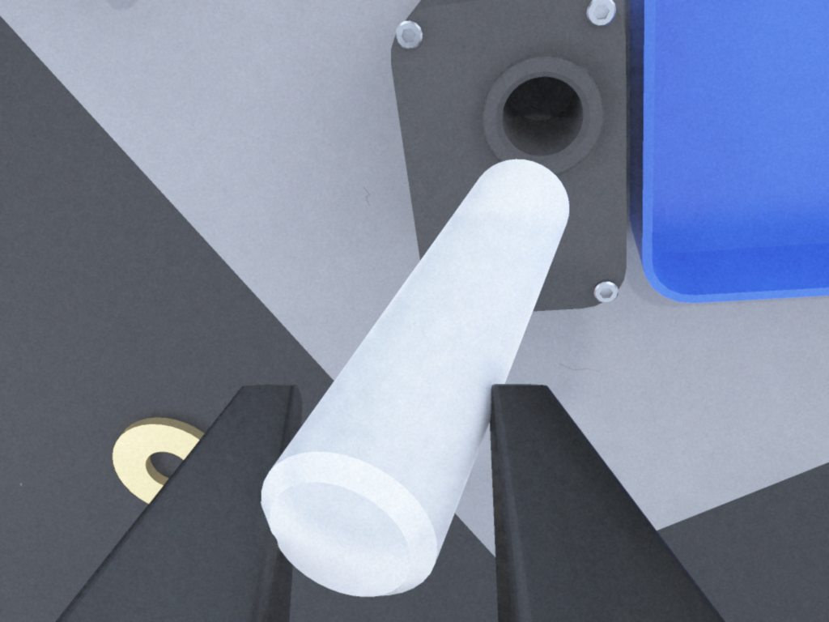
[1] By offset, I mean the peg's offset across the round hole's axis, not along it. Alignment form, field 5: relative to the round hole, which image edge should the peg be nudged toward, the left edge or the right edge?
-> Right edge

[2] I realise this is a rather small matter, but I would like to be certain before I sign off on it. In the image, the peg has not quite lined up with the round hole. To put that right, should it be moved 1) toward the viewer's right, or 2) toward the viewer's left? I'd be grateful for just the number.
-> 1

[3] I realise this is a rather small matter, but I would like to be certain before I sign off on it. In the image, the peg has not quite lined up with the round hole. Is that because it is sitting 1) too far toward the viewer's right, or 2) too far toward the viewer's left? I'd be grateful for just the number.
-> 2

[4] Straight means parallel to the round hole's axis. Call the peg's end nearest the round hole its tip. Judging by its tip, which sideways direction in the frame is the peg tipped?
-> Right

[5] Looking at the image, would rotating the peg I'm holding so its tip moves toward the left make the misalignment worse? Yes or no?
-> No

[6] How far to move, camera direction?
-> 4.1 mm toward the camera.

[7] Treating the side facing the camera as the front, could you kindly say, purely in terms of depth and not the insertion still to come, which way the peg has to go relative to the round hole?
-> Toward the front
